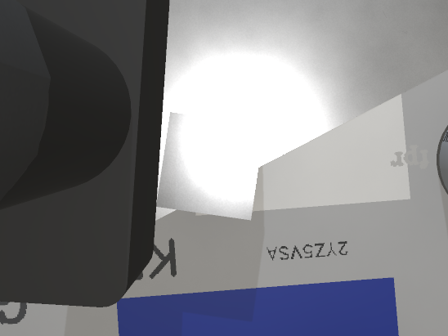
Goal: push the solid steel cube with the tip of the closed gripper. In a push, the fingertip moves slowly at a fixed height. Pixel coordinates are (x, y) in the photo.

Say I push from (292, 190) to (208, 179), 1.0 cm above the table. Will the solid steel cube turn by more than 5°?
Yes.
